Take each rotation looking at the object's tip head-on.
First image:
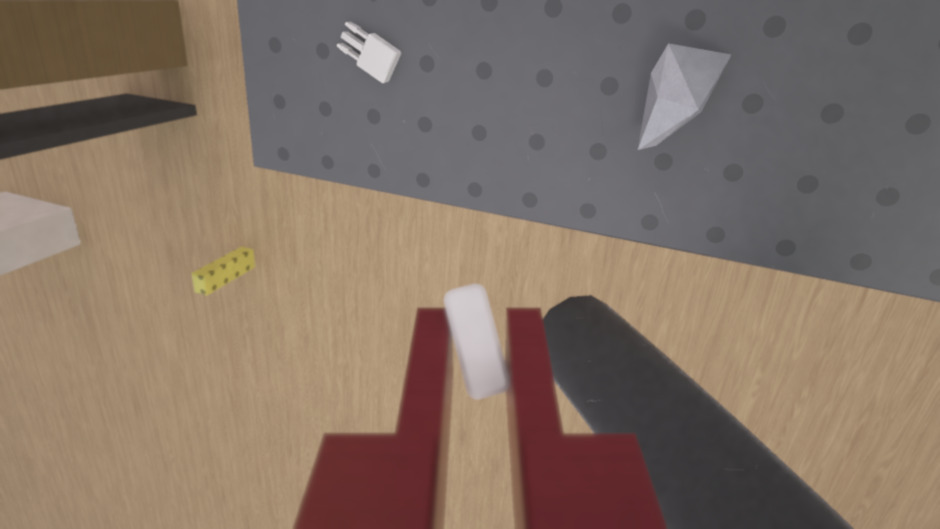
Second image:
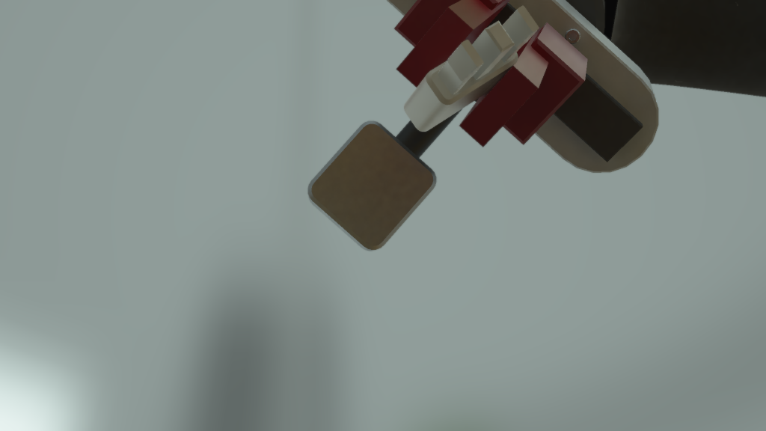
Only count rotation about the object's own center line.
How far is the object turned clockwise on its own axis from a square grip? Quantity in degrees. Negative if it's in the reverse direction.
15

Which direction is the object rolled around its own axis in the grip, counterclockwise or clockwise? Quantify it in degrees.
Clockwise, 15°
